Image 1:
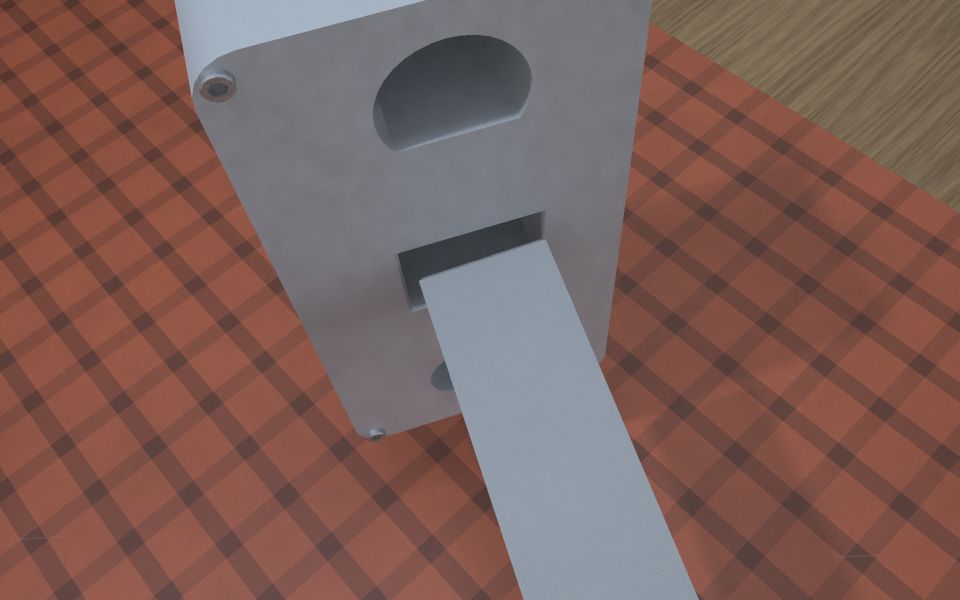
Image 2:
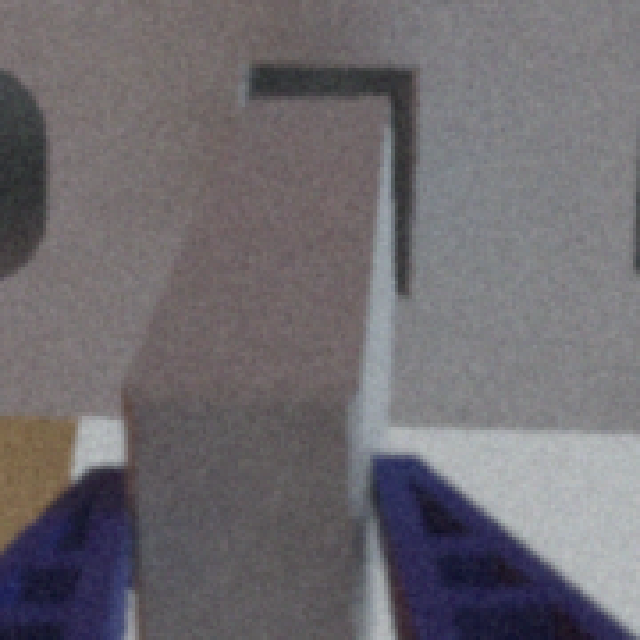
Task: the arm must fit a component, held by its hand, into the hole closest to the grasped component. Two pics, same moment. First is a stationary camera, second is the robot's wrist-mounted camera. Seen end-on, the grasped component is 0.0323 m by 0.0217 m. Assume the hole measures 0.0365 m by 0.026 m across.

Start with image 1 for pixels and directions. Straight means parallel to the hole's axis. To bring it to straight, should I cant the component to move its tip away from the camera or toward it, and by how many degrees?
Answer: Tip away from the camera, 3°

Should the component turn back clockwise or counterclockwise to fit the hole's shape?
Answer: clockwise

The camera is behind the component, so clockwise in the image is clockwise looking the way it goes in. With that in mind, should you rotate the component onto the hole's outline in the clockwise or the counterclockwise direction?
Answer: Rotate it in the clockwise direction.

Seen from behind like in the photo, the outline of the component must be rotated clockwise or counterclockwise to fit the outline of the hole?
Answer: clockwise

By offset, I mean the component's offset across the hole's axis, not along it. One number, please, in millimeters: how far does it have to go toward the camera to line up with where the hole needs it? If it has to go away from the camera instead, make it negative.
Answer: +1.1 mm

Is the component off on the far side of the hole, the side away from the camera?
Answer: Yes

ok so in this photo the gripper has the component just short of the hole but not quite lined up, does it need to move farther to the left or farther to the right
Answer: farther to the left

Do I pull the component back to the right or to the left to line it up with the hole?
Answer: left

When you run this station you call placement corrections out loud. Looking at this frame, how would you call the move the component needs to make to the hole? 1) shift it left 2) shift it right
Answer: 1
